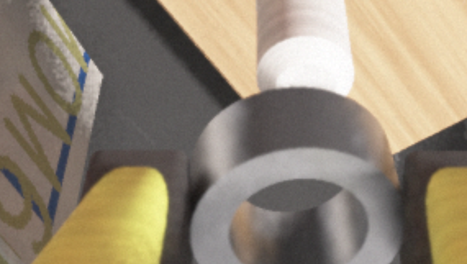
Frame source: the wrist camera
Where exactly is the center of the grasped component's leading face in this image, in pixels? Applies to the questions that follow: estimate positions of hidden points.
(291, 164)
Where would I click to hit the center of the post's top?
(305, 88)
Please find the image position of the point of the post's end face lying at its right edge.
(336, 86)
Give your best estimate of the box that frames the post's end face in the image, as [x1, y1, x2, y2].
[275, 63, 336, 112]
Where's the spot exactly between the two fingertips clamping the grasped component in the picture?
(296, 200)
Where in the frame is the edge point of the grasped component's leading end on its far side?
(295, 236)
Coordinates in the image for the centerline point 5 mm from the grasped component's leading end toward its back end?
(295, 201)
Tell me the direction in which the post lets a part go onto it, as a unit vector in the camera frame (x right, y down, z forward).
[-0.05, -0.50, 0.86]
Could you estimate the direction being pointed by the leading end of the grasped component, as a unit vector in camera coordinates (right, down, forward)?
[-0.10, -0.50, 0.86]
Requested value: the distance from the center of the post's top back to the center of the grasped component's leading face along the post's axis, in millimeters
12.2
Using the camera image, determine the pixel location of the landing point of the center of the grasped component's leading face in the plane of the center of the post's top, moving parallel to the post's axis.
(287, 85)
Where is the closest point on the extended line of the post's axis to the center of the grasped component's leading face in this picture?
(311, 167)
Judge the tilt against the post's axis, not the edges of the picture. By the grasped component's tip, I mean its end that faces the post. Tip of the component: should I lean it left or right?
Right.
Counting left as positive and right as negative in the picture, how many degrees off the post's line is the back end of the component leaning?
-3°
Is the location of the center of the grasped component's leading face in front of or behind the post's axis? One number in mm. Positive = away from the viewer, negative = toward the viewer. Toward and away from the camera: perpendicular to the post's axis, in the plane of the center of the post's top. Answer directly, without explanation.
-0.5
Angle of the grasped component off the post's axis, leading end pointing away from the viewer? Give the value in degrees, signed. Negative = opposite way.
0
